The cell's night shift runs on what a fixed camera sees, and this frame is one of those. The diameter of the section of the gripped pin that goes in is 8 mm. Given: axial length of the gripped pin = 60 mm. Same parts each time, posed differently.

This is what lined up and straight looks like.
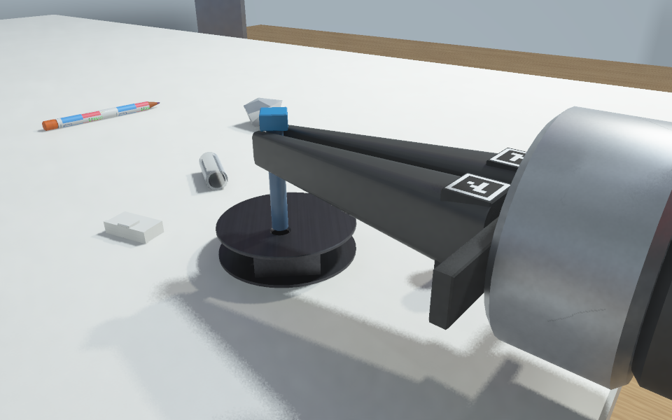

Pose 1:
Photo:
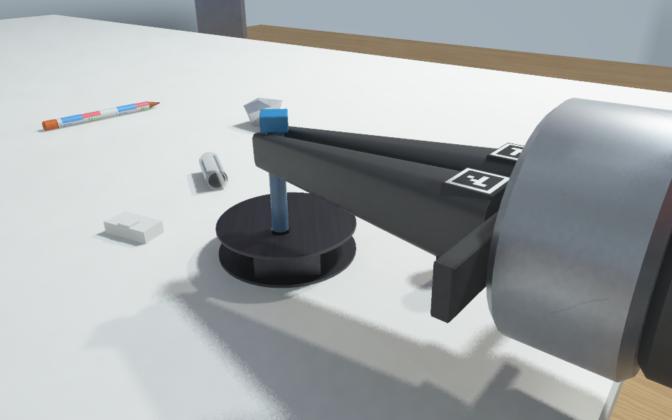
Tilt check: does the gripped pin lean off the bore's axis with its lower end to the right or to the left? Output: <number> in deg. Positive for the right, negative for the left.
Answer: 0
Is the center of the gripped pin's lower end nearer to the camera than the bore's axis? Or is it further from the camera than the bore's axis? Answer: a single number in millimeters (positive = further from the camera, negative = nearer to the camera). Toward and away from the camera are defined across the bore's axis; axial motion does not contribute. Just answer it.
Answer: -0.2
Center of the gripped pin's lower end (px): (280, 229)
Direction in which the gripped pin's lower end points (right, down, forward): [0.01, 0.90, 0.44]

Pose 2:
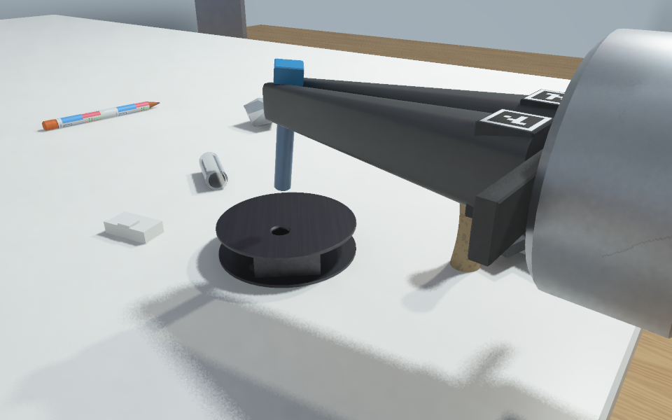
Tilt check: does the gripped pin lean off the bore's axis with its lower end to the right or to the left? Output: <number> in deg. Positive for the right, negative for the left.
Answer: -5
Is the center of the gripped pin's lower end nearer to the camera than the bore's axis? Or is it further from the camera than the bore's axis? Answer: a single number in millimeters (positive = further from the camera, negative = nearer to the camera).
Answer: -2.1
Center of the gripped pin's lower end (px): (282, 187)
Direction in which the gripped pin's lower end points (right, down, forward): [-0.10, 0.85, 0.51]

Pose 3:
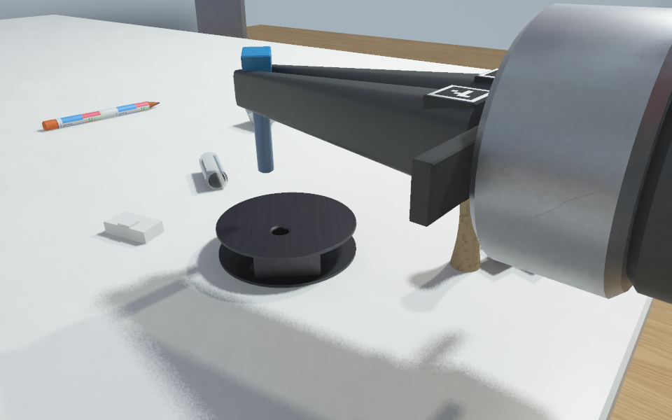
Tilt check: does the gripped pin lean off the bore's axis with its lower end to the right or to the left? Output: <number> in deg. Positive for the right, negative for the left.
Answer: +1
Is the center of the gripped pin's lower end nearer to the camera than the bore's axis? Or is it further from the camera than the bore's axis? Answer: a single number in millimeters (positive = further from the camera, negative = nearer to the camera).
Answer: +12.2
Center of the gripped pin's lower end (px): (266, 169)
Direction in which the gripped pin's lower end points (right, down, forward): [0.00, 0.81, 0.58]

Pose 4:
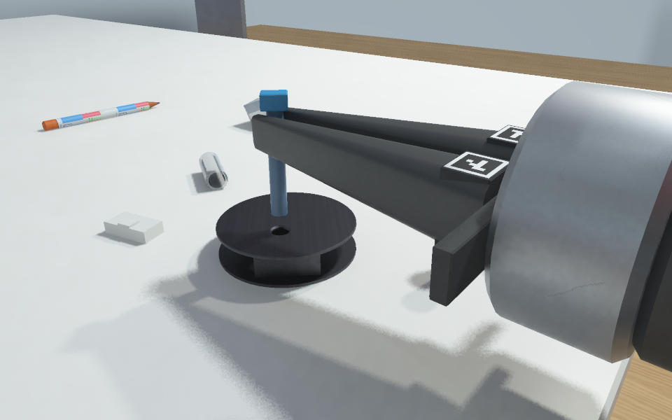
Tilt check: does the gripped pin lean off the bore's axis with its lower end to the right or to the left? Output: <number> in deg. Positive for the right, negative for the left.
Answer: -1
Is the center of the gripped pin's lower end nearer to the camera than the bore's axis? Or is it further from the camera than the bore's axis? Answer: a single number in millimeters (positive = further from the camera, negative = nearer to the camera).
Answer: -0.2
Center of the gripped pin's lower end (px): (279, 214)
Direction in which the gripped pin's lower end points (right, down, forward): [0.00, 0.93, 0.37]

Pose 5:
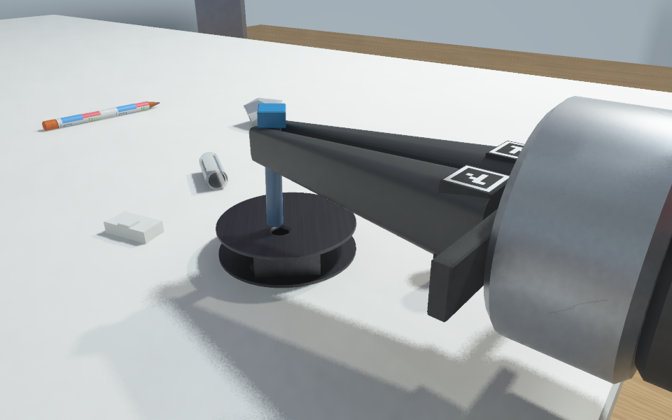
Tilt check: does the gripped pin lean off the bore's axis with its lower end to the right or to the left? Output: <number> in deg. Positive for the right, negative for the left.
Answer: -2
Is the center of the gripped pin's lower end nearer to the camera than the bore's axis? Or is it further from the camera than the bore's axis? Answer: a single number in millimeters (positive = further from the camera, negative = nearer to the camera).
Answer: +0.6
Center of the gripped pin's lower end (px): (275, 223)
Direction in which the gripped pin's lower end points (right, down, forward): [-0.03, 0.88, 0.48]

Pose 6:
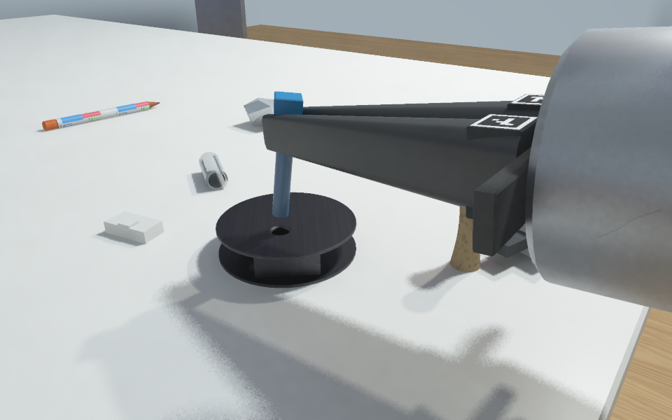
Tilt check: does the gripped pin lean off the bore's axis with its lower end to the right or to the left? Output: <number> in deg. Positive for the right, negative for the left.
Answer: -7
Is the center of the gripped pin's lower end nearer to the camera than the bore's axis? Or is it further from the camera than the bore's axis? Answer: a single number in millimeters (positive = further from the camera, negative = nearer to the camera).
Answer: -0.2
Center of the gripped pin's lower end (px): (280, 214)
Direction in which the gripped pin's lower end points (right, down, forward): [-0.11, 0.89, 0.44]
